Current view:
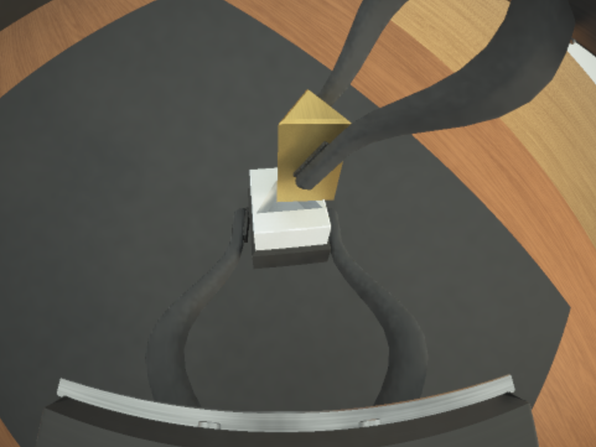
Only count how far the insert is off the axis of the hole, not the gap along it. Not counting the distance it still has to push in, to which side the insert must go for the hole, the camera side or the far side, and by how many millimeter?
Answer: To the camera side, 1.1 mm.
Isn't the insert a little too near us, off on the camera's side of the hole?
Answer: No
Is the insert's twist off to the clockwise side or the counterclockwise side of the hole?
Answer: clockwise
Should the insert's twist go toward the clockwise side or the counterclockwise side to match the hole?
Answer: counterclockwise
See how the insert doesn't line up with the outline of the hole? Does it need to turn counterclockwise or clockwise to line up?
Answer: counterclockwise
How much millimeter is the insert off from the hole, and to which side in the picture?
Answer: 5.4 mm to the right
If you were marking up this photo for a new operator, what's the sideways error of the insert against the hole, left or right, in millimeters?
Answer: Right, 5.4 mm
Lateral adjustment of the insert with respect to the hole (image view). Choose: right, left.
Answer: Left
